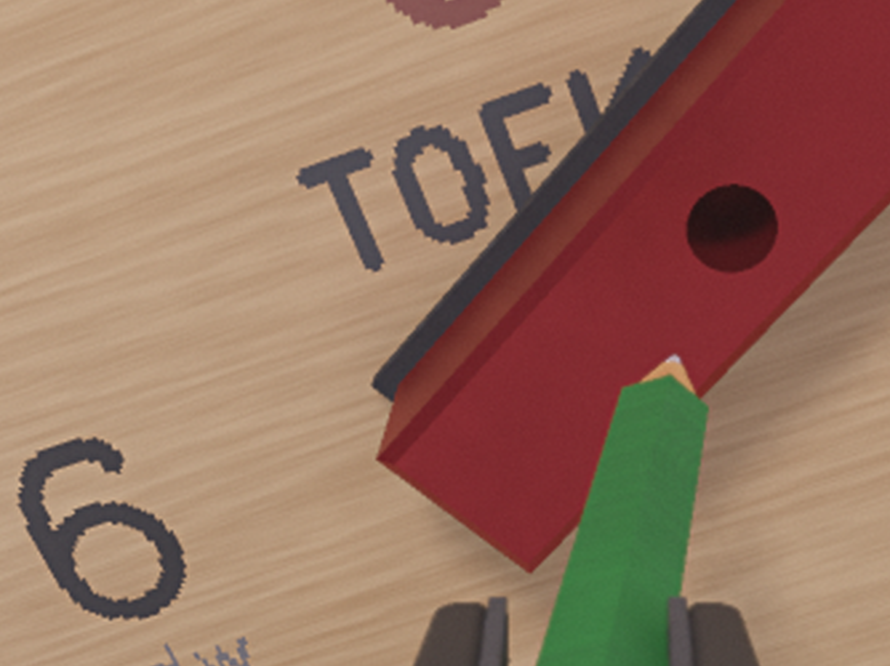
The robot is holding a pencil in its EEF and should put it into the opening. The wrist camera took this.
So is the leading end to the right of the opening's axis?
no

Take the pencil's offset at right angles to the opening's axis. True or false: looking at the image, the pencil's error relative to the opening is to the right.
False

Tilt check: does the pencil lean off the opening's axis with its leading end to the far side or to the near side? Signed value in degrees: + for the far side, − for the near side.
5

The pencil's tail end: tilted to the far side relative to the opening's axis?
no

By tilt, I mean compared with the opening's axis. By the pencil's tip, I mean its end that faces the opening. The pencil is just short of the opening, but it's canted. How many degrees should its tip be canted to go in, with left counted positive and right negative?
+5°

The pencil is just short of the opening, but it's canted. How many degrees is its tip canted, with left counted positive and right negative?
-5°

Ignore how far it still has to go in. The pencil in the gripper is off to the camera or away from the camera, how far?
Away from the camera, 9.0 mm.

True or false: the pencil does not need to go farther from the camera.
True
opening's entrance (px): (732, 229)
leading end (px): (674, 360)
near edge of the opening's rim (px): (725, 184)
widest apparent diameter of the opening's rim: 93 px
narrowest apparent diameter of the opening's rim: 88 px
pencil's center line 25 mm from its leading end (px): (655, 442)
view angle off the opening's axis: 18°
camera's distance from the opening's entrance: 17.9 cm
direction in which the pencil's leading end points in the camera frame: [0.11, -0.35, 0.93]
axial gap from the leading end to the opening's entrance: 12.6 mm
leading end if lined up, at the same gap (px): (740, 266)
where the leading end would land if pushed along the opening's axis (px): (670, 317)
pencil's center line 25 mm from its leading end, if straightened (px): (684, 463)
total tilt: 8°
